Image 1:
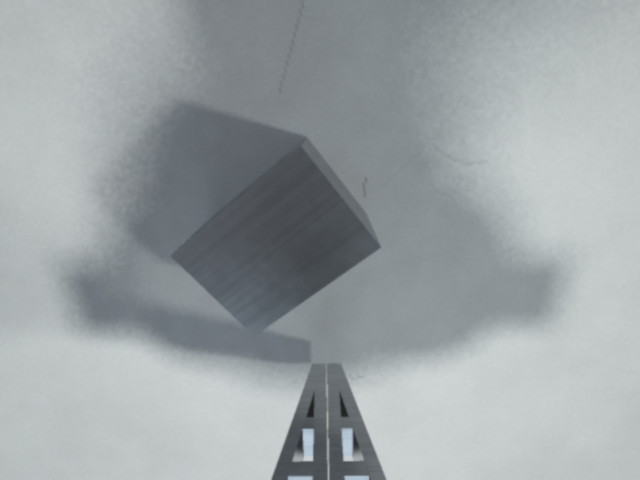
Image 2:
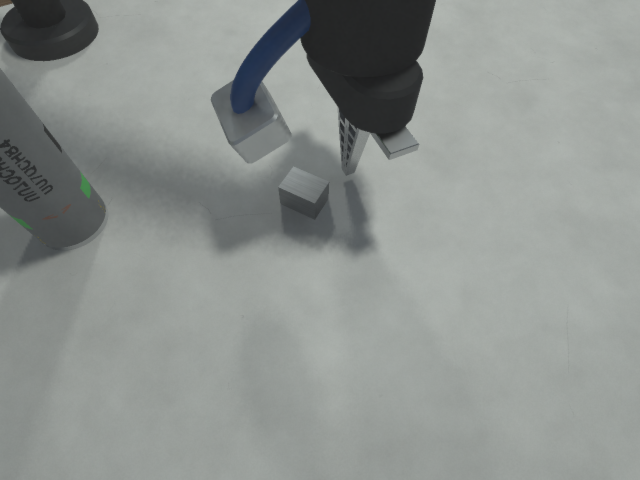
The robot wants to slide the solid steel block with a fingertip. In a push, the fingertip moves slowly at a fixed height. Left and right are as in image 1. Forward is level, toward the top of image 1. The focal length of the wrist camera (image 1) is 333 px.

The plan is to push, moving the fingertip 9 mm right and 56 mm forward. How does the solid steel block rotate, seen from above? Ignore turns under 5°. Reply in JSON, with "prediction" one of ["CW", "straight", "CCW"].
{"prediction": "CCW"}
